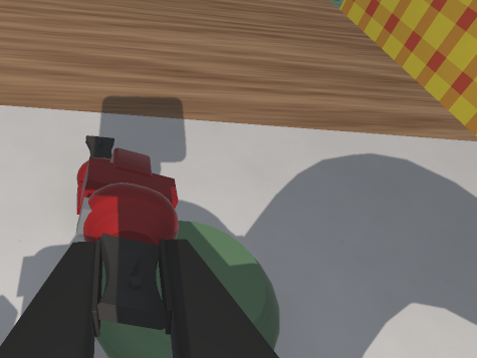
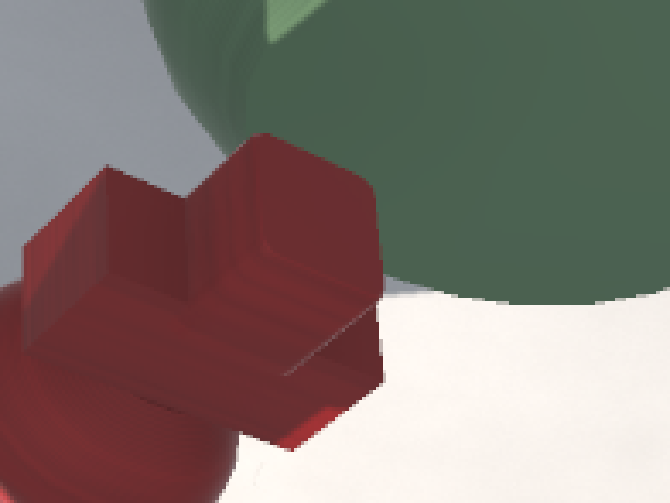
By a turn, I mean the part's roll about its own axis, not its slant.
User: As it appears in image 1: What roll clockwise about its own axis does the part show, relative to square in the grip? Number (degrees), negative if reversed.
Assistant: +17
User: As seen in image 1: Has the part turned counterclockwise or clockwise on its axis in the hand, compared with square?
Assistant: Clockwise
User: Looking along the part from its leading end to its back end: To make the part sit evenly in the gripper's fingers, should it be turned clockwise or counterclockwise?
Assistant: Clockwise
